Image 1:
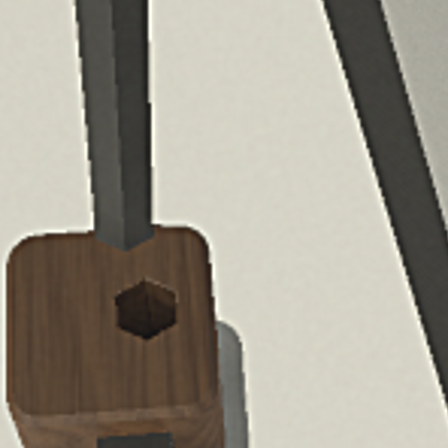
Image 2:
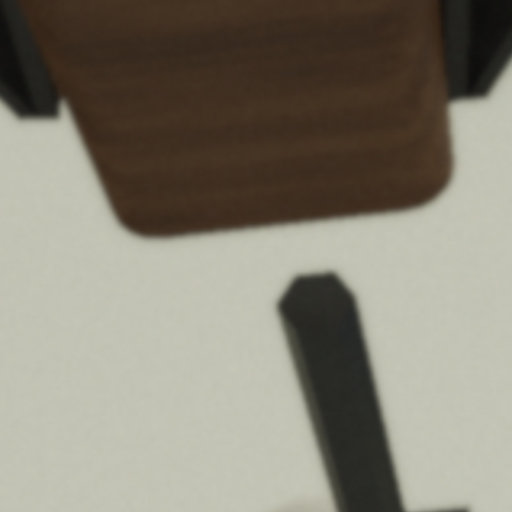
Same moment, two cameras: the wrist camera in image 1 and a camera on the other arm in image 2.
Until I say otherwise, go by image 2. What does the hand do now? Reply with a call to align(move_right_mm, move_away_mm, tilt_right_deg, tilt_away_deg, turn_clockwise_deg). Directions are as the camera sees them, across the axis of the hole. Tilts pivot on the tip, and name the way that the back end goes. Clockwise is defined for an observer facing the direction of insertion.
align(-0.2, -0.8, 1, 4, 0)
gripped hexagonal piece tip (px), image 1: [124, 223]
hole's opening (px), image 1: [146, 308]
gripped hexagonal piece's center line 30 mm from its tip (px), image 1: [115, 63]
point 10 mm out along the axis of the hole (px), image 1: [139, 270]
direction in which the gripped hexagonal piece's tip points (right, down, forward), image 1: [-0.09, 0.47, 0.88]
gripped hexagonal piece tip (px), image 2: [315, 300]
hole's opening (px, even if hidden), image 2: [270, 150]
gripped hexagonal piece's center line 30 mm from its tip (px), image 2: [363, 481]
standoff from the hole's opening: 21.2 mm
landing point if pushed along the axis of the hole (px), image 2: [270, 142]
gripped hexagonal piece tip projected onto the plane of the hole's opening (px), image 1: [139, 309]
